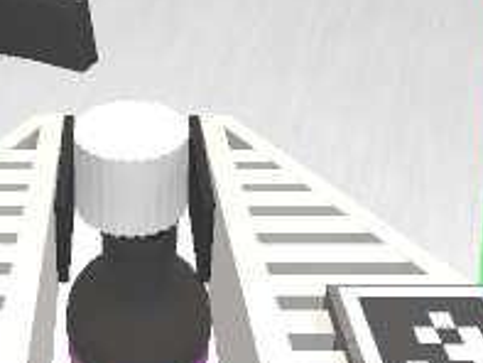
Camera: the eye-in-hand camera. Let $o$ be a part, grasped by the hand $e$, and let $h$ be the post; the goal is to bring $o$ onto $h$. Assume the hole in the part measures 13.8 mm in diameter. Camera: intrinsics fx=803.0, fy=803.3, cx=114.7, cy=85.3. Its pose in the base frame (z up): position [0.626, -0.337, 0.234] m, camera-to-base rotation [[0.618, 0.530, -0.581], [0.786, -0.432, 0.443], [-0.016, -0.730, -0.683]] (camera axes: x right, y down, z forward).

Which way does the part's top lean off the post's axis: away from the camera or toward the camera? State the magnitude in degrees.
away, 15.5 deg
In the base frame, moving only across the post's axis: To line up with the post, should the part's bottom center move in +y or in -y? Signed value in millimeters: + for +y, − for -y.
+1.5
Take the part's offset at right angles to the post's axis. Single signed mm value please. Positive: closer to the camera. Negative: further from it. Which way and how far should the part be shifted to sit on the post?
-0.8
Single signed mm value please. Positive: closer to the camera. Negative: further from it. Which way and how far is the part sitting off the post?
0.8
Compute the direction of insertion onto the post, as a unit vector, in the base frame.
[0.00, 0.00, -1.00]
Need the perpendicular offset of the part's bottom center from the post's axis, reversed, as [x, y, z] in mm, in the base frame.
[0.3, 1.5, 0.0]
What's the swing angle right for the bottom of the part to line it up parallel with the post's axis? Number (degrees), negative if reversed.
-0.4
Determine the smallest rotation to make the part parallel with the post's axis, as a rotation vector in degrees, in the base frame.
[9, 12, 0]
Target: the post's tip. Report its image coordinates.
[139, 217]
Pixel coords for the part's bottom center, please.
[131, 201]
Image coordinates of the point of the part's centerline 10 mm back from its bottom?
[130, 148]
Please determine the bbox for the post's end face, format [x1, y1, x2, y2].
[100, 186, 178, 249]
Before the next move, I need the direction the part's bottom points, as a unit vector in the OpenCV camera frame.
[0.02, 0.89, 0.46]
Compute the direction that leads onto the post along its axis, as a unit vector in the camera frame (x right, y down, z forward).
[0.02, 0.73, 0.68]
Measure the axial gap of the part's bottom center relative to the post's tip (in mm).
5.0 mm
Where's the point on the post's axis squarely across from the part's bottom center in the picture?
[139, 197]
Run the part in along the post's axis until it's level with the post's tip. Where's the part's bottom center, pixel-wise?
[131, 220]
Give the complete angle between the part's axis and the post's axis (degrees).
15.5 deg
